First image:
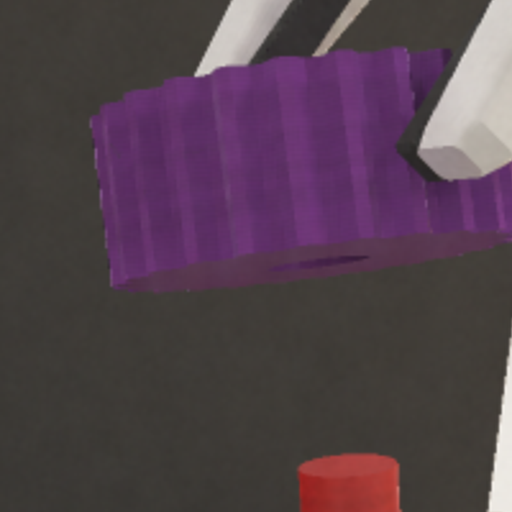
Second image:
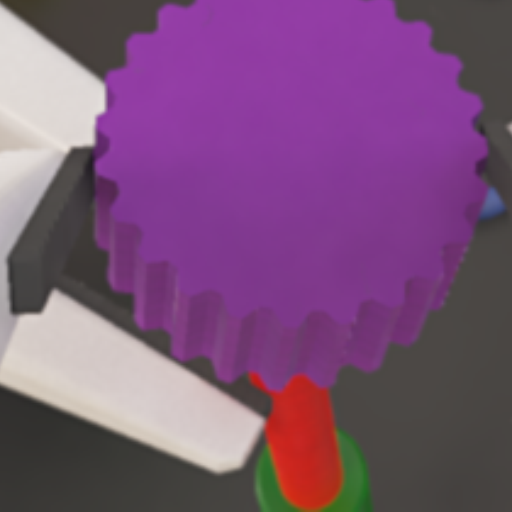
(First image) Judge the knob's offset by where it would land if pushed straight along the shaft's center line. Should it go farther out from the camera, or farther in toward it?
Farther in toward the camera, 3 mm.

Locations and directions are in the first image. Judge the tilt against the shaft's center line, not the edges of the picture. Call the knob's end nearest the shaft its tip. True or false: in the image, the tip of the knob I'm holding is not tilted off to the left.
True

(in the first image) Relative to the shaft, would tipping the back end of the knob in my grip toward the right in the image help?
Yes

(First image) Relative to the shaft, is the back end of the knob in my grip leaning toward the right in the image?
No

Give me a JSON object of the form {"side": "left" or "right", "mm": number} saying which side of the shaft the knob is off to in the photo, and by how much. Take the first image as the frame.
{"side": "left", "mm": 1}

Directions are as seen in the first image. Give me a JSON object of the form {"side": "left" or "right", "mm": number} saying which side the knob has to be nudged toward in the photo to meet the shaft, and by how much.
{"side": "right", "mm": 1}

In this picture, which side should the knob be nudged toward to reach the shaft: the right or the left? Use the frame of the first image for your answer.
It should be nudged toward the right.

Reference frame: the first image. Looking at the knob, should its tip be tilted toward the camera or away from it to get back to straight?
away

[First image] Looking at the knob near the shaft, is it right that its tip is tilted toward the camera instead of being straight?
Yes
